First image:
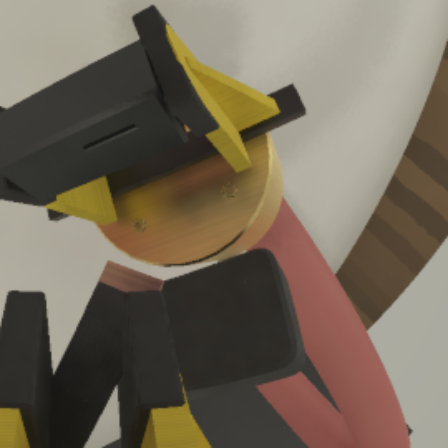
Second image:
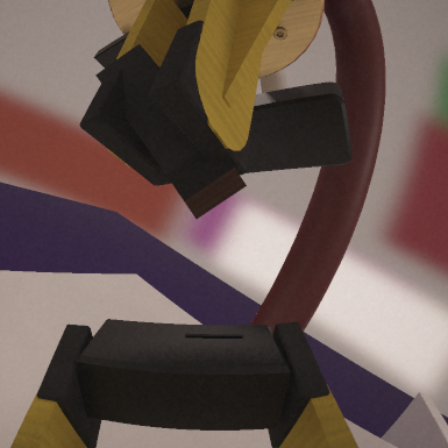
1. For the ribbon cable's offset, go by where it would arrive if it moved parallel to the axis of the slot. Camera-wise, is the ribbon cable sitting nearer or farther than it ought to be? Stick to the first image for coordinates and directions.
farther
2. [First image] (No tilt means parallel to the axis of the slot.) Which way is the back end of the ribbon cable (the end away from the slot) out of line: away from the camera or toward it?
Away from the camera
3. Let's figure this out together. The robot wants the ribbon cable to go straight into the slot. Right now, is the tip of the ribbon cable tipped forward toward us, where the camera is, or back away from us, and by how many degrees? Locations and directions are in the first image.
Forward toward us, 13 degrees.
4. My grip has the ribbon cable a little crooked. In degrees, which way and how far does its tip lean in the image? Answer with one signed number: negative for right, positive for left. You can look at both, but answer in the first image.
-33°
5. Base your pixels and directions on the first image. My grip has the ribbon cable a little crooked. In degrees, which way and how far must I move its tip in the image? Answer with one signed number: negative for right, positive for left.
33°
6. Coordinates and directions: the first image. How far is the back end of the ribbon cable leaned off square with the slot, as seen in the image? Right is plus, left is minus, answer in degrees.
-33°
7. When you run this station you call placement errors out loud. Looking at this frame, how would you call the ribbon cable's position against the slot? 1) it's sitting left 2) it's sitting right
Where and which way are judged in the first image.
2
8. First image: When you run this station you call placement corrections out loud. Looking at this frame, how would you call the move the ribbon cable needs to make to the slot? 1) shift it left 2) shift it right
1
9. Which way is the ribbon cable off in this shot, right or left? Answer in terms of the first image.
It's off to the right.
